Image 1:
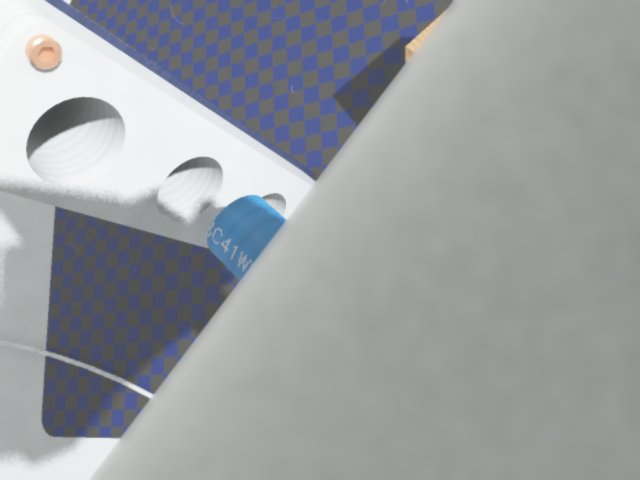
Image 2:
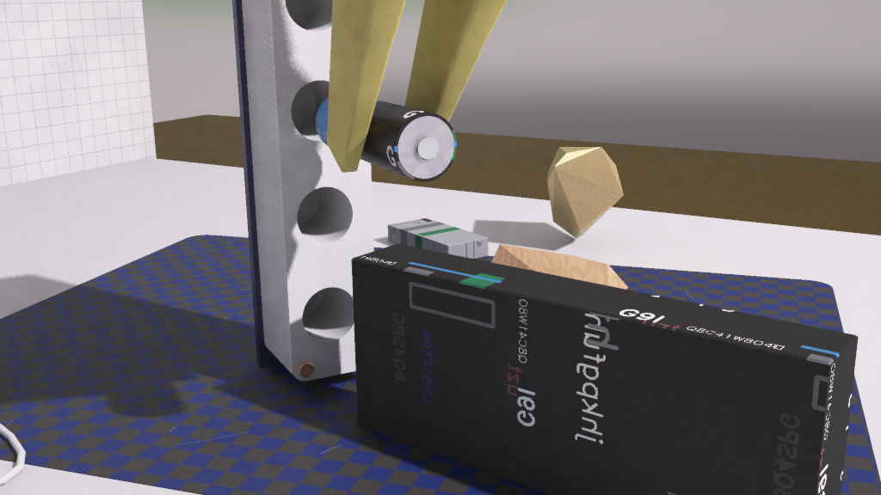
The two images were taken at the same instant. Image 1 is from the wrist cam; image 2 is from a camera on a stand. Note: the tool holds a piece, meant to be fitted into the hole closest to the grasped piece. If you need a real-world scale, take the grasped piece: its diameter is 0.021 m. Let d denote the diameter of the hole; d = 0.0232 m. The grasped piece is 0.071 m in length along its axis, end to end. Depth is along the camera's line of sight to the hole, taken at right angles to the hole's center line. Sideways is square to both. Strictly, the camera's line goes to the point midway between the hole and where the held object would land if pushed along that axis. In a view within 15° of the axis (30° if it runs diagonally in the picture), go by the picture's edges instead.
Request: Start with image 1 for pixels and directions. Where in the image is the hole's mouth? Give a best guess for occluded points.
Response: x=191, y=190

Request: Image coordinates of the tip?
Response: x=236, y=224

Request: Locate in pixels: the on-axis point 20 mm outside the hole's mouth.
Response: x=232, y=228

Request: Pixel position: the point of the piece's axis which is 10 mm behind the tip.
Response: x=258, y=245

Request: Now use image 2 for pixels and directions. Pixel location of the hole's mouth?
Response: x=320, y=110

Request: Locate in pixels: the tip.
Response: x=342, y=121

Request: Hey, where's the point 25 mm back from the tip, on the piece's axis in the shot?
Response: x=368, y=129

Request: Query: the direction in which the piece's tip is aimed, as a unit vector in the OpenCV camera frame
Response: [-0.45, -0.23, 0.86]

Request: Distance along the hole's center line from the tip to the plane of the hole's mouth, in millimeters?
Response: 19.0 mm

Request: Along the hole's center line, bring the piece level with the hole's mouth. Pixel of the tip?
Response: x=324, y=115

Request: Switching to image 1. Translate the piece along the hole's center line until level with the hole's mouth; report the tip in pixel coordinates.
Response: x=198, y=188

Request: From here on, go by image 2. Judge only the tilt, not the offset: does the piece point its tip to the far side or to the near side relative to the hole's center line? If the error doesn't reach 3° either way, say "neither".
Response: neither

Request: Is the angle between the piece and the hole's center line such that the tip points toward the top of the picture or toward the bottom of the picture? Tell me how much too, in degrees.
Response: 0°

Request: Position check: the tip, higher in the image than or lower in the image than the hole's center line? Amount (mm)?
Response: lower, 1.4 mm

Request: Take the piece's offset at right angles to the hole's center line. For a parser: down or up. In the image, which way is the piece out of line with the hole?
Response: down

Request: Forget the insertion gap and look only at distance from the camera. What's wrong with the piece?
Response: Too far from the camera.

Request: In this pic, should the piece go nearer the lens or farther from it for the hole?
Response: Nearer

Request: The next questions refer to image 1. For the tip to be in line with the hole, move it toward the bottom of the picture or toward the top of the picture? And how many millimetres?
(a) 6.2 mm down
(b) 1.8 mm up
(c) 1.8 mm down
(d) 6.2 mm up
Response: c

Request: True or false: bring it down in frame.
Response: True

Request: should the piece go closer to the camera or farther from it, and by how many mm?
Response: closer to the camera, 1.6 mm

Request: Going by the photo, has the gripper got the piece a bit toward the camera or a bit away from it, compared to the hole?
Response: A bit away from the camera, 1.6 mm.
